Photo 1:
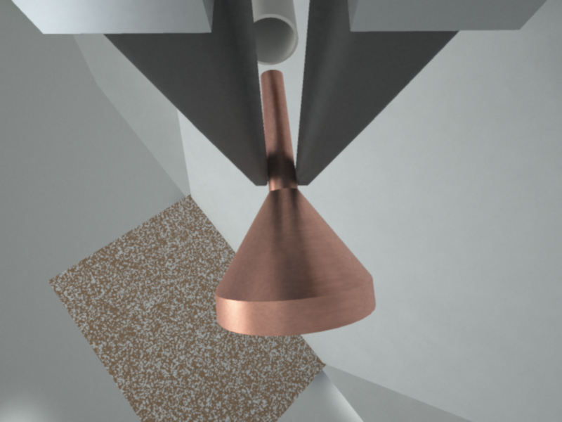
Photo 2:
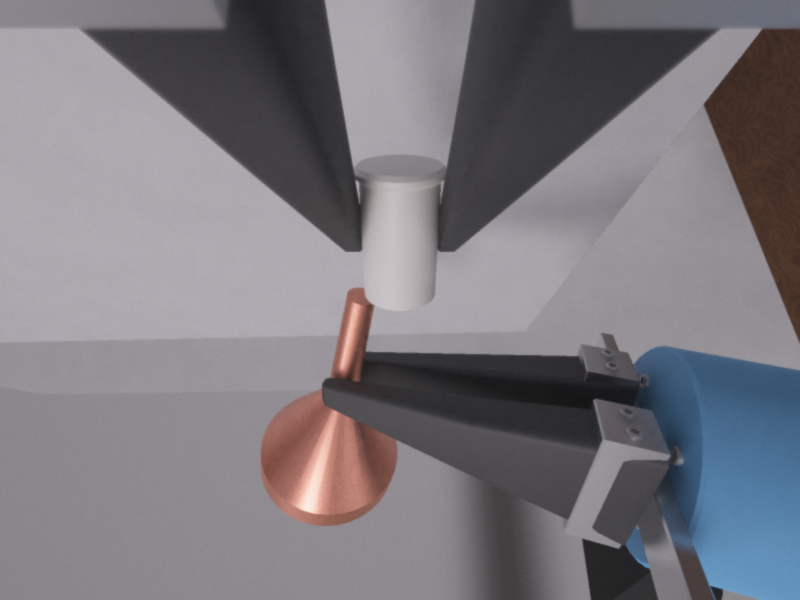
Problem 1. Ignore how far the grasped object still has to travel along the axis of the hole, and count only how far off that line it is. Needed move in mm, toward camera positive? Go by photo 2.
4.1 mm
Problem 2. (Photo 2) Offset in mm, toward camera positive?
-4.1 mm
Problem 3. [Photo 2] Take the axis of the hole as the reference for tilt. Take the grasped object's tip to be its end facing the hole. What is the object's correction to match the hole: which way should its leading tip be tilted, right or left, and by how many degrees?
Left, 12.1 degrees
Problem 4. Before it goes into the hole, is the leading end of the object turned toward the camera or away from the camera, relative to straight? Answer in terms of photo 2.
toward
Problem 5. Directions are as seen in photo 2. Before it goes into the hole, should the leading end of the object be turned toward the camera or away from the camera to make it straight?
away
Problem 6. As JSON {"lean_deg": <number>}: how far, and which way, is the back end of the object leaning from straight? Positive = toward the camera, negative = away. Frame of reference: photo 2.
{"lean_deg": -4.9}
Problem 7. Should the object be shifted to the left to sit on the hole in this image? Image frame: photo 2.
No
